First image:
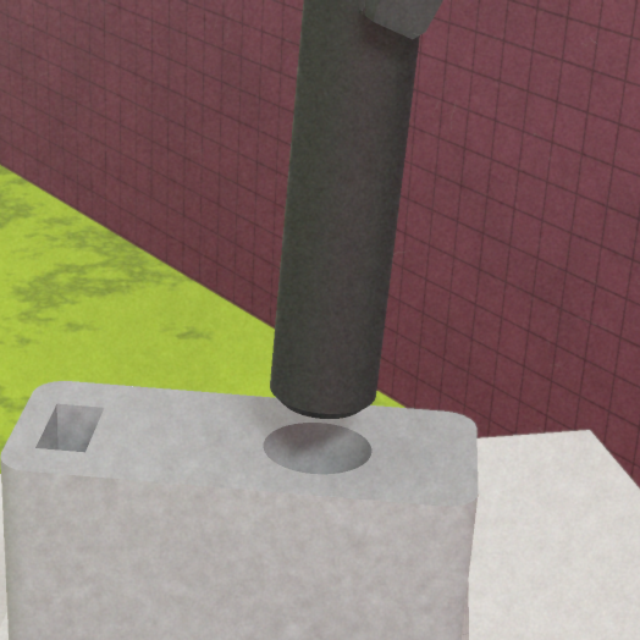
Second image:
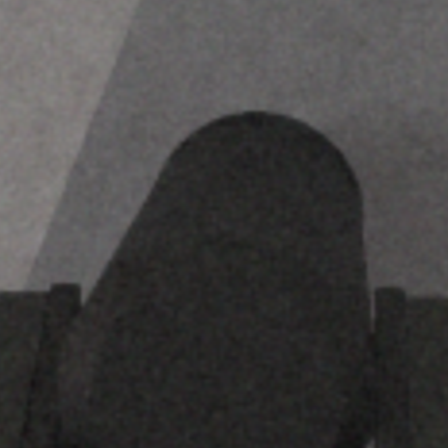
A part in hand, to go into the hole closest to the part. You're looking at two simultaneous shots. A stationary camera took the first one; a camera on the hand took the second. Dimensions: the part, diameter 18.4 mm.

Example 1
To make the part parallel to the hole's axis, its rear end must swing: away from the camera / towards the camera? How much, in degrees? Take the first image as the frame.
1° towards
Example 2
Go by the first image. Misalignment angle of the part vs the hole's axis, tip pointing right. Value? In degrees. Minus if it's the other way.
-2
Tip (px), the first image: [321, 400]
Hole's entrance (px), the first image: [317, 447]
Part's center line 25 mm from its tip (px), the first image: [336, 264]
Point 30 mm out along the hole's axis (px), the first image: [327, 289]
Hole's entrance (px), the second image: [256, 218]
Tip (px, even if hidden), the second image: [253, 228]
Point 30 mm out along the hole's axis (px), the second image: [247, 243]
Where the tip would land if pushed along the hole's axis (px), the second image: [256, 221]
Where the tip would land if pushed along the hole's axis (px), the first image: [319, 447]
